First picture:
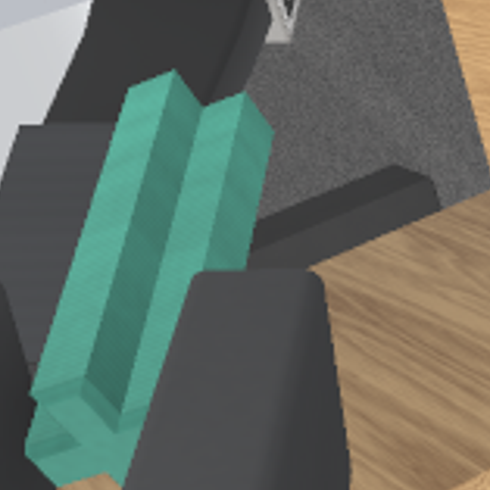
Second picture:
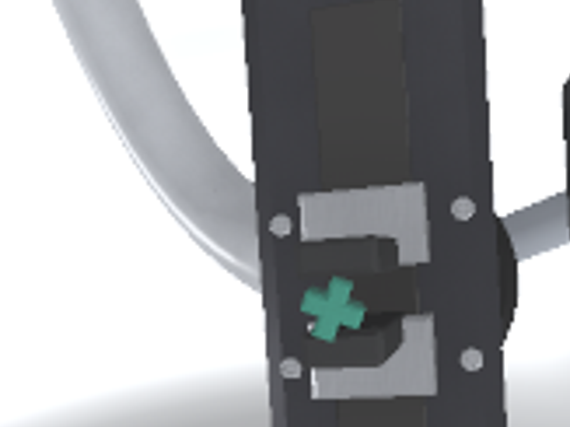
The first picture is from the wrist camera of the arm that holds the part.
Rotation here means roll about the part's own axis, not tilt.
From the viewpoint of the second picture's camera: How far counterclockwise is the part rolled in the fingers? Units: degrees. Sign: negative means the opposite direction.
-22.8
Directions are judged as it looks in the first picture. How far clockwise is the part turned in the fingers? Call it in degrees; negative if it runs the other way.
-22.8
